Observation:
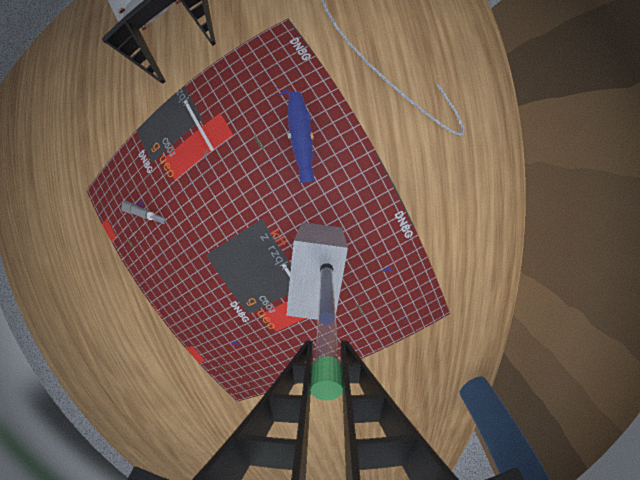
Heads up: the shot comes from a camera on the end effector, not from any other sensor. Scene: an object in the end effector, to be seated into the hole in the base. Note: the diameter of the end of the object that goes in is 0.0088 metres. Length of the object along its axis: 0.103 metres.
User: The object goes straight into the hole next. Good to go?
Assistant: Yes. It's lined up and straight, so slide it straight in.
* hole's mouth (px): [326, 269]
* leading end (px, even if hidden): [326, 272]
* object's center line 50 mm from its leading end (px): [326, 311]
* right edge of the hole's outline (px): [333, 269]
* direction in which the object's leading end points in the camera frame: [0.02, -0.27, 0.96]
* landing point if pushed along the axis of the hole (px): [326, 269]
